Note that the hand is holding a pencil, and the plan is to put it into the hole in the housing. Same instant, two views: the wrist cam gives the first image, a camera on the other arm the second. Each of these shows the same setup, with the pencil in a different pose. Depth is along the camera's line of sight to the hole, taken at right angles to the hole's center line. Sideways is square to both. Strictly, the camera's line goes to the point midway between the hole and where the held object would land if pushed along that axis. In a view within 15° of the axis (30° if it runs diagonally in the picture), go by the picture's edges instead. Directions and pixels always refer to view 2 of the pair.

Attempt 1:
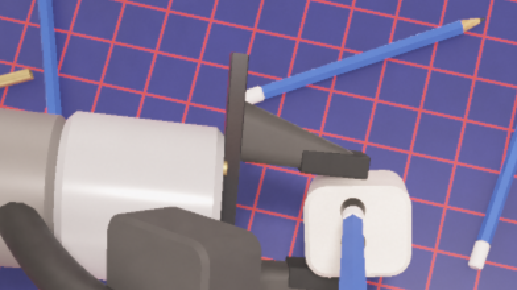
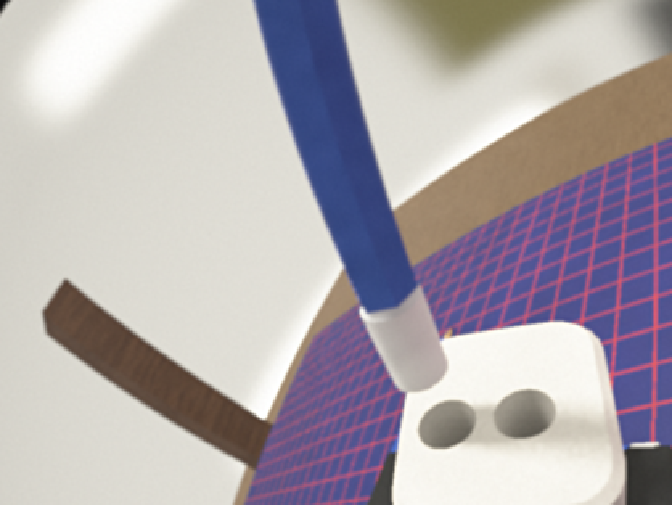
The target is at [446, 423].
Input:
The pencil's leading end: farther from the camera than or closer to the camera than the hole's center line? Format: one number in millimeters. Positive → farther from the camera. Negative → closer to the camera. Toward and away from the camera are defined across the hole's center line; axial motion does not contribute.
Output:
0
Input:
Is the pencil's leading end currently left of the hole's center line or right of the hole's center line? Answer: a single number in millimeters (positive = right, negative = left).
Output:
0
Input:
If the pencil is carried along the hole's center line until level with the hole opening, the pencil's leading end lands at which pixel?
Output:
[446, 423]

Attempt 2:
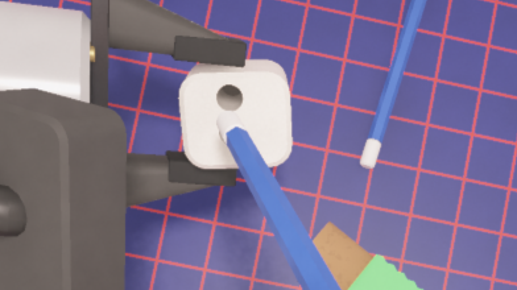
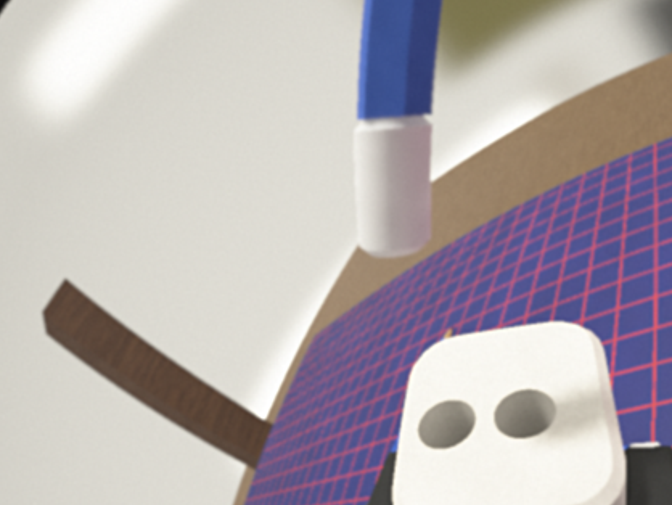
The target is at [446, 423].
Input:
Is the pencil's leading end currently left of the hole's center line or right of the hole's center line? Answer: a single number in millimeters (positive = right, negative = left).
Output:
2
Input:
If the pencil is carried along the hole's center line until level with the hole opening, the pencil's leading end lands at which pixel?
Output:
[463, 420]

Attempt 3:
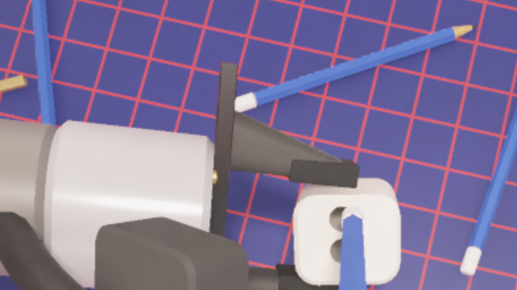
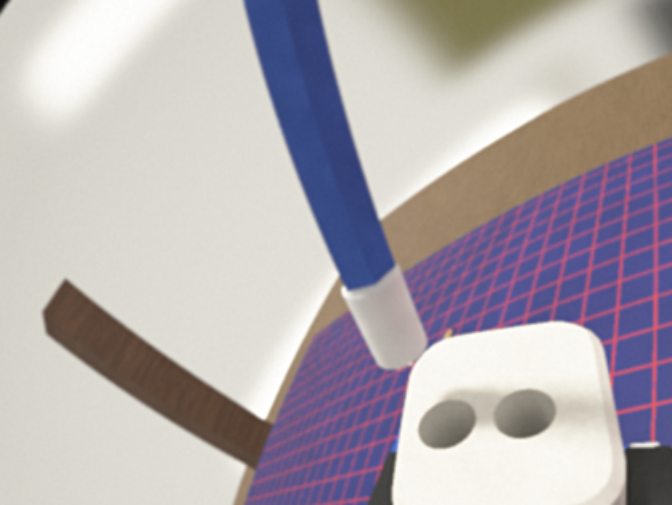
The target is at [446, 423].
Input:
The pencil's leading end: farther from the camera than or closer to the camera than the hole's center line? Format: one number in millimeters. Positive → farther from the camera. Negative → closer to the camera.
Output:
5
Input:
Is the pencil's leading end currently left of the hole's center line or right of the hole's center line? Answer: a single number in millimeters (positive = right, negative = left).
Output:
-1
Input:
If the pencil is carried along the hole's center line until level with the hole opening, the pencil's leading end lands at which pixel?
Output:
[428, 405]

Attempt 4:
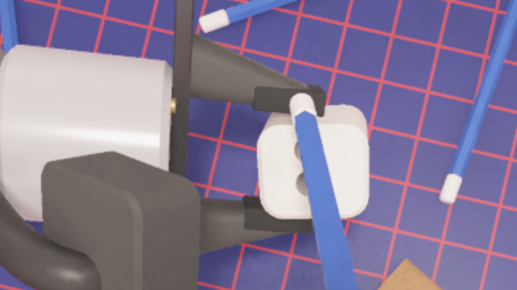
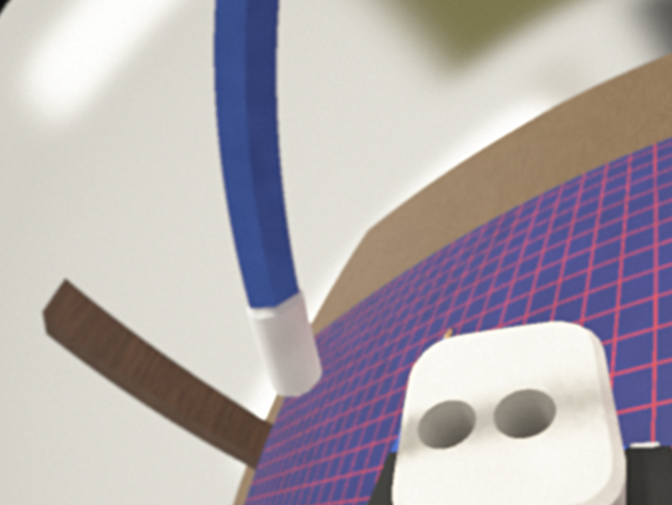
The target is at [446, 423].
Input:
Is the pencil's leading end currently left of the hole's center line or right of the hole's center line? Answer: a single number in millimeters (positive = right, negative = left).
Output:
-15
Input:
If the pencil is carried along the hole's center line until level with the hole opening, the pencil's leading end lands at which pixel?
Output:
[341, 441]

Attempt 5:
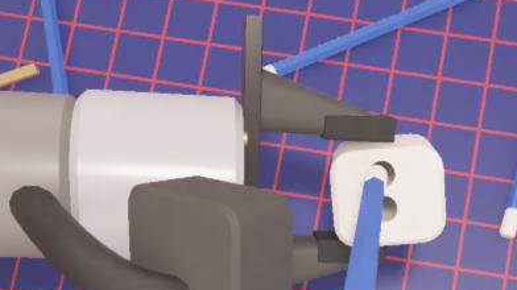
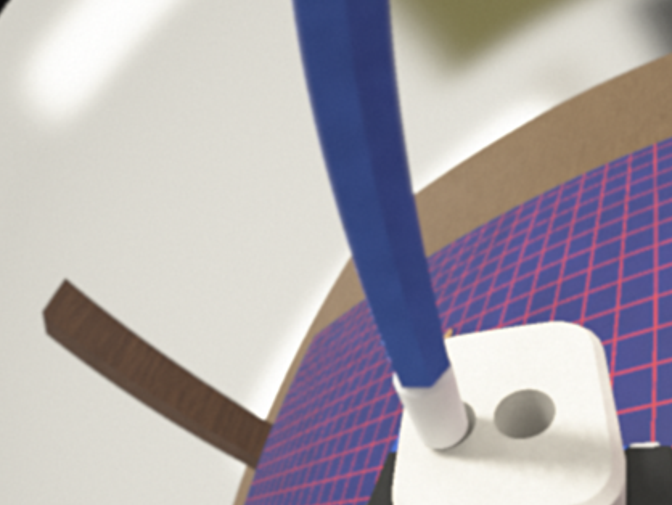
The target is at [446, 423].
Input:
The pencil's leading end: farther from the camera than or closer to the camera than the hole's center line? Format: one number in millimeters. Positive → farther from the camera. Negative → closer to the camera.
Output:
-2
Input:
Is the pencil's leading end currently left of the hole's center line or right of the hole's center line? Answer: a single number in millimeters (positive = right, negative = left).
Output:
-1
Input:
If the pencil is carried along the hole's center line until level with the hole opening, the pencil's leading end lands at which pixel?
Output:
[445, 434]

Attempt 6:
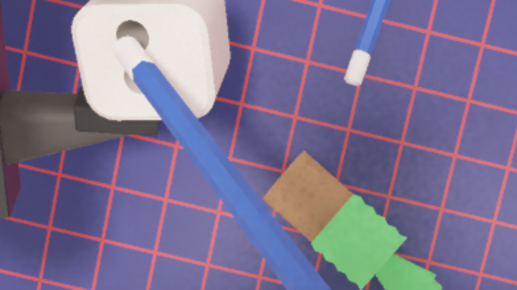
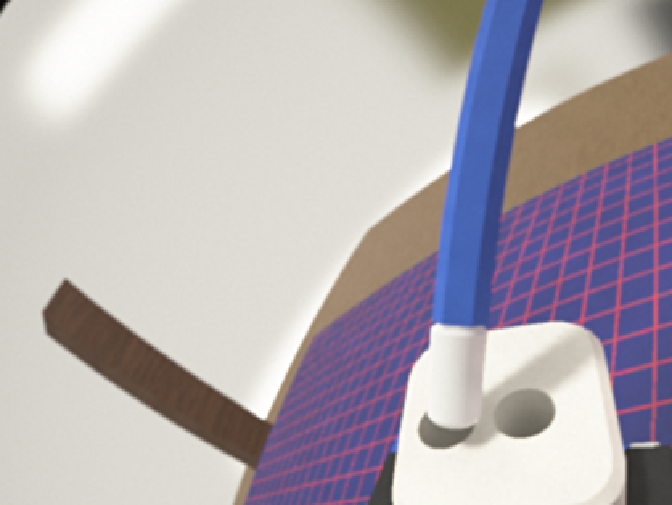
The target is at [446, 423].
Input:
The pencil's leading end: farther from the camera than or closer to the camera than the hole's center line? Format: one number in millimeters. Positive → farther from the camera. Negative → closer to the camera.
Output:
-3
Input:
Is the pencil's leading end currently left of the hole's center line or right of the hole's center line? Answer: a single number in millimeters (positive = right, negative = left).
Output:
1
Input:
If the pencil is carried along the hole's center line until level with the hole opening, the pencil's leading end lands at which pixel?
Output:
[459, 432]
